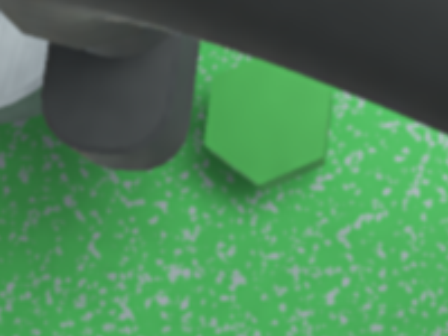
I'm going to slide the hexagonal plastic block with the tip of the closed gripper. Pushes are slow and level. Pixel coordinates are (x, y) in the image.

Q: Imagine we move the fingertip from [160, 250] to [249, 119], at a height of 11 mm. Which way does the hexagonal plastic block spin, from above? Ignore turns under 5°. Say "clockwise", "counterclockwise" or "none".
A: clockwise
